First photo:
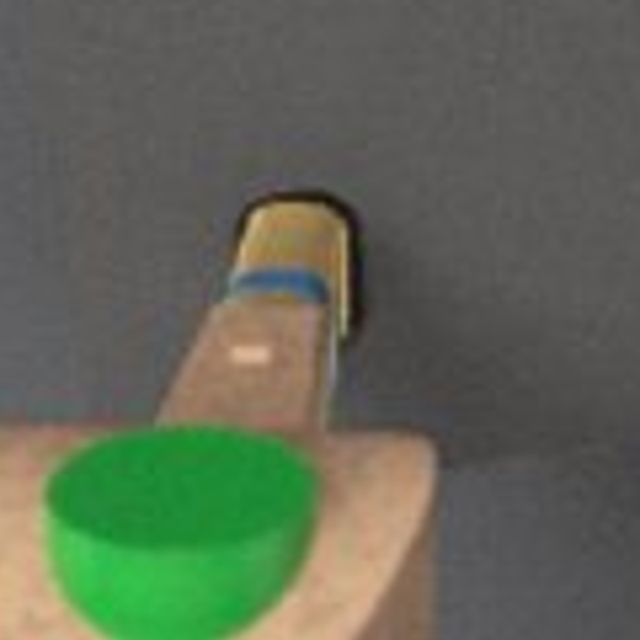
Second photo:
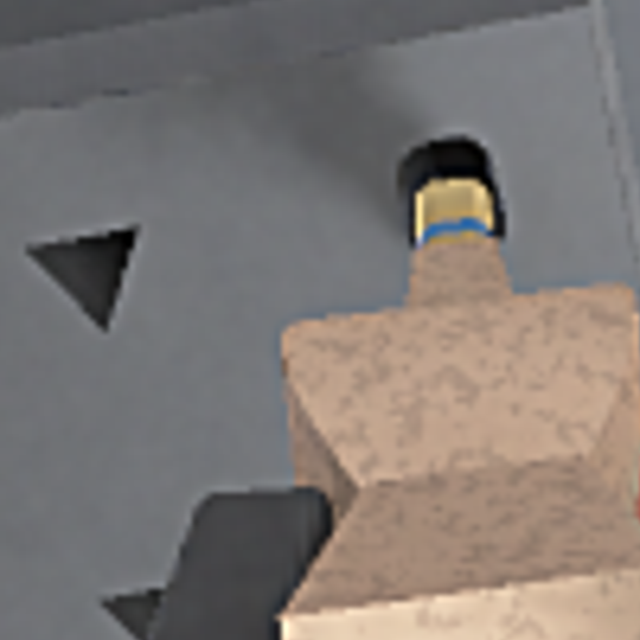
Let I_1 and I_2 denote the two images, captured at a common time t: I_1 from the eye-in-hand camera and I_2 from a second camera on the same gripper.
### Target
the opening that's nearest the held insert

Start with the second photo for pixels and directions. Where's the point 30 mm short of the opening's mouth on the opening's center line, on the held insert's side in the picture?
[416, 354]
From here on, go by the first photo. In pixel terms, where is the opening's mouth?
[303, 274]
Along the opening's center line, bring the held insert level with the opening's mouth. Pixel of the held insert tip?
[300, 249]
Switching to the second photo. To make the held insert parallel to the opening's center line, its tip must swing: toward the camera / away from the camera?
toward
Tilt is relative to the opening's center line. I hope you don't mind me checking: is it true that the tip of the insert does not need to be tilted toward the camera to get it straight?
No
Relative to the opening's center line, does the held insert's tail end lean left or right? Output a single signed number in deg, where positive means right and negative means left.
+5
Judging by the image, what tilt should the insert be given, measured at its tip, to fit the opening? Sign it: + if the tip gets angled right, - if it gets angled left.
5°
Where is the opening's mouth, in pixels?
[451, 199]
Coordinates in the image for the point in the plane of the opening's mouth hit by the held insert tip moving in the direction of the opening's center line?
[454, 218]
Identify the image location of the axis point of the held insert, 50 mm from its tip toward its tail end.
[479, 522]
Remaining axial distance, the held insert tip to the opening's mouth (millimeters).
1.1 mm
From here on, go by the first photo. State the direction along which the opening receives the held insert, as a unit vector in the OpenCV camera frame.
[-0.03, -0.24, 0.97]
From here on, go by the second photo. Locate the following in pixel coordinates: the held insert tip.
[453, 223]
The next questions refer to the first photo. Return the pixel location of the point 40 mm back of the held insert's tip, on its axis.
[217, 607]
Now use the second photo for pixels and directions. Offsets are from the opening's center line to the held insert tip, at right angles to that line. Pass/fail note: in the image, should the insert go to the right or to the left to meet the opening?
To the left
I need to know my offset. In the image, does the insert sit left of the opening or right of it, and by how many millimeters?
Right of it, 0.6 mm
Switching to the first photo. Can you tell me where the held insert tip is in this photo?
[300, 256]
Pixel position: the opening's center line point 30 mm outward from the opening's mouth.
[309, 513]
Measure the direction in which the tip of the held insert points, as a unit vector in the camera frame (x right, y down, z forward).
[0.07, -0.25, 0.97]
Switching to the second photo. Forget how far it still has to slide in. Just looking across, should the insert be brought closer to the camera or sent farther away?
closer
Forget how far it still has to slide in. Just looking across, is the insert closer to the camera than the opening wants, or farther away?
farther away
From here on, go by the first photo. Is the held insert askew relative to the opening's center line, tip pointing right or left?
right
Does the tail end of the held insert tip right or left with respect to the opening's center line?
left
